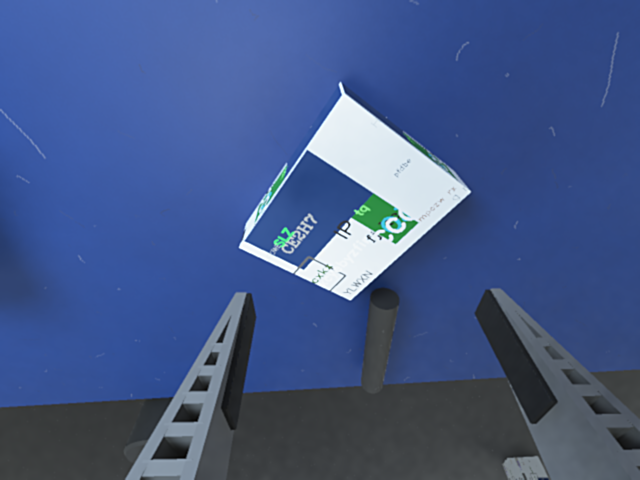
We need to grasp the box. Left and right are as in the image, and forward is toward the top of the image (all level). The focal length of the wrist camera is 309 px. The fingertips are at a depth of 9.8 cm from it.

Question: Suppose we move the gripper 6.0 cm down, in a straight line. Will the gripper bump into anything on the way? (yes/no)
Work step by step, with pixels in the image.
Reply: Path of the gripper's tip: [367, 303] to [349, 203]
Height above the table: 7.6 cm to 1.6 cm
After 5.6 cm, a finger hits the box at [433, 197].
Answer: yes

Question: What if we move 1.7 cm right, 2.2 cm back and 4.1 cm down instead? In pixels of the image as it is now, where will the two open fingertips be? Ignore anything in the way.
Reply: [310, 266] and [463, 264]

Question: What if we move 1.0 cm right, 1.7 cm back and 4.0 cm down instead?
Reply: [294, 259] and [450, 257]

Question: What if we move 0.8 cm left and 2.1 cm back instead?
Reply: [239, 344] and [437, 341]

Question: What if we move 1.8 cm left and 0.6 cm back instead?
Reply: [202, 318] and [419, 315]

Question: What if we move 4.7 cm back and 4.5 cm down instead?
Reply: [279, 295] and [414, 293]

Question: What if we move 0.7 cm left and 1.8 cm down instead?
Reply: [241, 266] and [439, 264]
